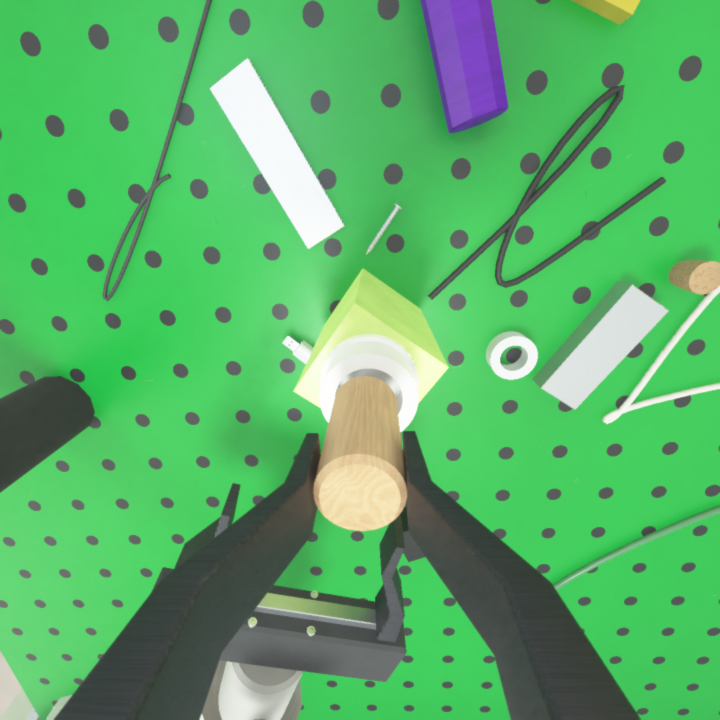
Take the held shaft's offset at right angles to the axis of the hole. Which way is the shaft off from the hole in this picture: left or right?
left
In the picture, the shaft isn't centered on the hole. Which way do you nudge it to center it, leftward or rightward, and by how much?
Rightward, 1.3 mm
